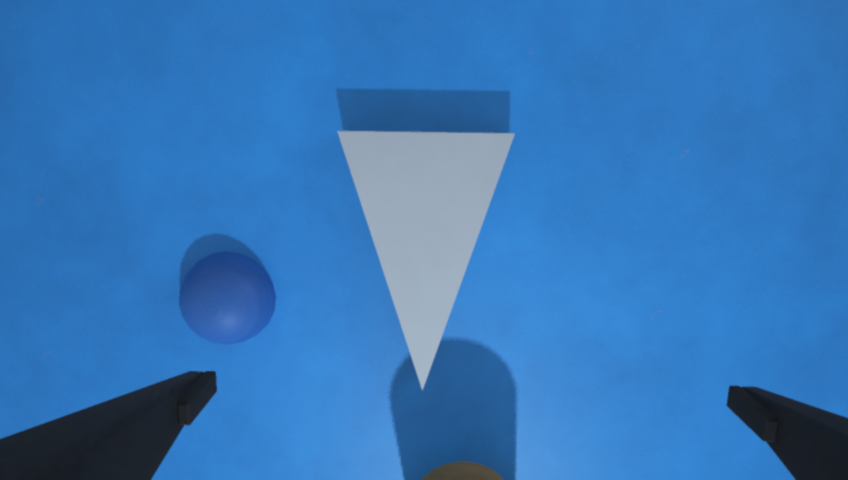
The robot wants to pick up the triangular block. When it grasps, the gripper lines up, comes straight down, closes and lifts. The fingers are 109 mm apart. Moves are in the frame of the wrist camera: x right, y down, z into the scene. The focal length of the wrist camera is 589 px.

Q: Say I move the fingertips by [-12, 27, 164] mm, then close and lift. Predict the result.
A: It's held firmly, and lifts cleanly.

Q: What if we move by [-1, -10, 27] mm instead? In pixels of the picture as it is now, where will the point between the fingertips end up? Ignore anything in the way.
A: [460, 322]

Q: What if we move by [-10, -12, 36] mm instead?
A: [424, 312]

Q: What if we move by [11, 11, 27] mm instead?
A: [503, 403]

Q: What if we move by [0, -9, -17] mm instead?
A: [478, 361]

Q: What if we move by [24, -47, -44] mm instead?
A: [667, 126]

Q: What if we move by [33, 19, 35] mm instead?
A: [580, 426]

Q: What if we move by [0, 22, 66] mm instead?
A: [454, 403]
